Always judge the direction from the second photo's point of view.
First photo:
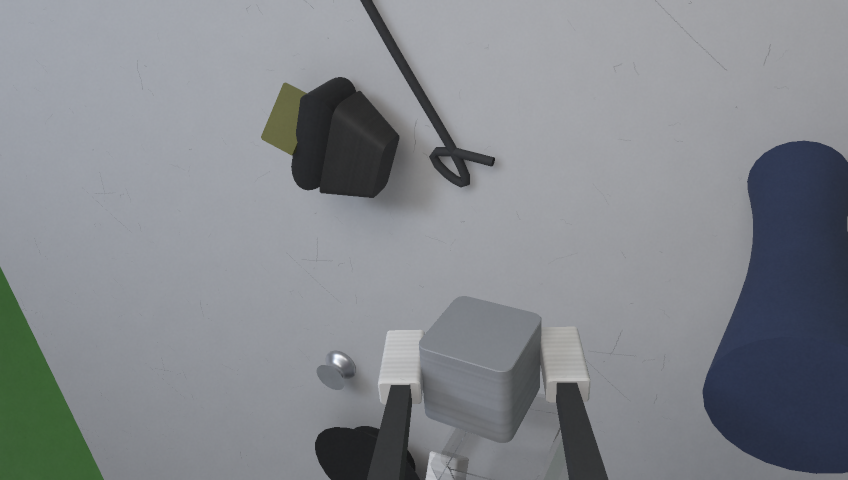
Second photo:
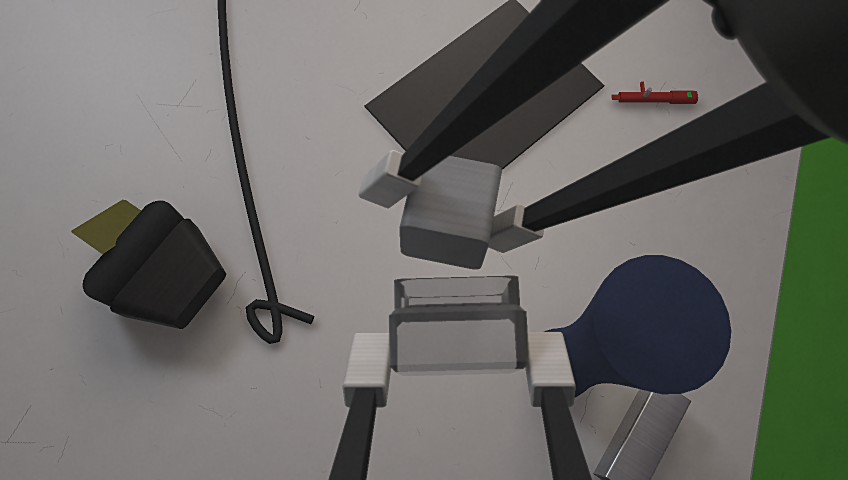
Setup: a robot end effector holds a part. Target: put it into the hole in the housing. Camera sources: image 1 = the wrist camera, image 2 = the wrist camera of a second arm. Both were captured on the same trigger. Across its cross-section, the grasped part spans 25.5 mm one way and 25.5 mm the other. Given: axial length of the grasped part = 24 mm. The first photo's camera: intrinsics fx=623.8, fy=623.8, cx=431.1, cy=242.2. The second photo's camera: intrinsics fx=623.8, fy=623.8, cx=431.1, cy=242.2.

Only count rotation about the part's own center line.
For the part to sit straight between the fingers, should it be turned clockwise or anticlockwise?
clockwise
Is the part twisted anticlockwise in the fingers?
yes
